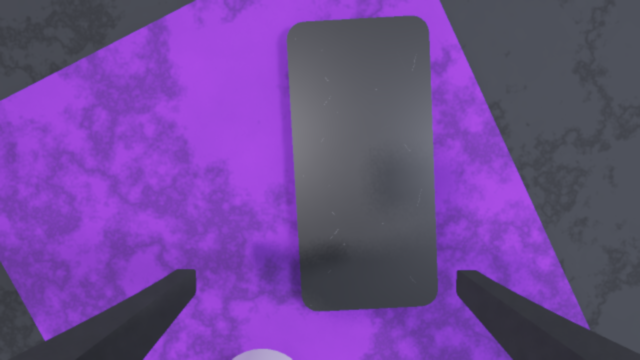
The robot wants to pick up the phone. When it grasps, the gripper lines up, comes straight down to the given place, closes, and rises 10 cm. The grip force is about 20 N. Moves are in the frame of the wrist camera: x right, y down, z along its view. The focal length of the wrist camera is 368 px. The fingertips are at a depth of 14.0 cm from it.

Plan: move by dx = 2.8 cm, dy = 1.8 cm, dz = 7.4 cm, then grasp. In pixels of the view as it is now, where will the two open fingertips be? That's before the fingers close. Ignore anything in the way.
(287, 277) and (457, 278)

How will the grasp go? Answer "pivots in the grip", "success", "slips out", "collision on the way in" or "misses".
success
